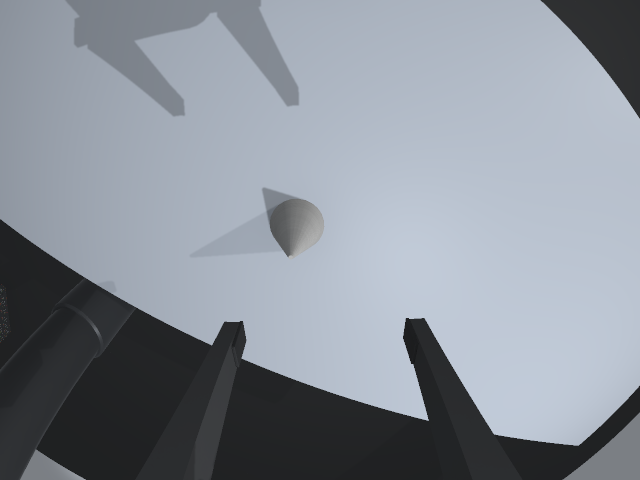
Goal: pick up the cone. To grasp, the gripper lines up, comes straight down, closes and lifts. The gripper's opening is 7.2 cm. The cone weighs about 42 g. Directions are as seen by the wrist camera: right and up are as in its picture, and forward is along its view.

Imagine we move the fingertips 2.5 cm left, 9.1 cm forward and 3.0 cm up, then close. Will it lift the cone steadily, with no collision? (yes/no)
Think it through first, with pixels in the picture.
Open fingertips: [238, 254] and [338, 253]
Their height above the table: 7.0 cm
Way in: clear.
Between the pads: nothing. They close 0.3 cm short of it.
Answer: no
